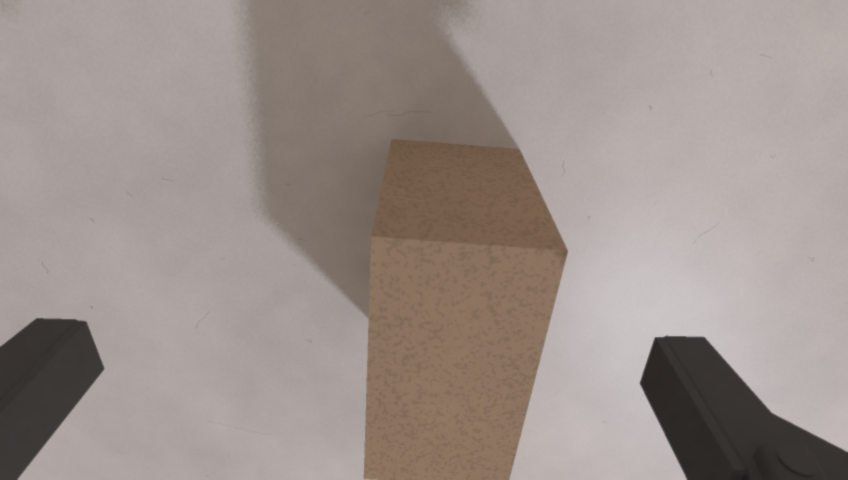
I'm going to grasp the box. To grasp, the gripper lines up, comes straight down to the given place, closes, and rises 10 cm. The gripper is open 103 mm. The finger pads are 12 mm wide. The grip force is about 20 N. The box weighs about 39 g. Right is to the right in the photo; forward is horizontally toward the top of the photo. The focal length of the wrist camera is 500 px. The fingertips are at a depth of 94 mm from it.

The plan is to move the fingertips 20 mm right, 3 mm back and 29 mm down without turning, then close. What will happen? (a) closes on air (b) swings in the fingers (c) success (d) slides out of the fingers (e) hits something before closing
c

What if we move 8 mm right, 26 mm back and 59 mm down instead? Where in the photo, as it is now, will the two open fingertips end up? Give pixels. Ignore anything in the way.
[257, 281] and [582, 290]
